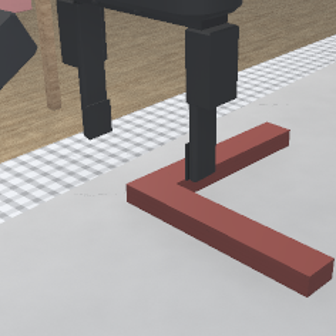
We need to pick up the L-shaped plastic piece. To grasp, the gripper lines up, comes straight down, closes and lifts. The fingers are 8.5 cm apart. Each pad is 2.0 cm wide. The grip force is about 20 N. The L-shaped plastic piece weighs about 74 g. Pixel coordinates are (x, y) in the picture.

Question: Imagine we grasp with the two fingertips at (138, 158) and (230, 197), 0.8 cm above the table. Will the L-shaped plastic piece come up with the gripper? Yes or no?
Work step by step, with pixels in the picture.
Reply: Way in: clear.
The fingers overlap it by 0.6 cm from their tips.
Width at the pads: 2.3 cm
Once gripped, the pads press on it head-on.
Weight: about 74 g
Center of mass: (222, 192), 3.3 cm horizontally from the middle of where it's gripped
The pads can hold that.
Answer: Yes
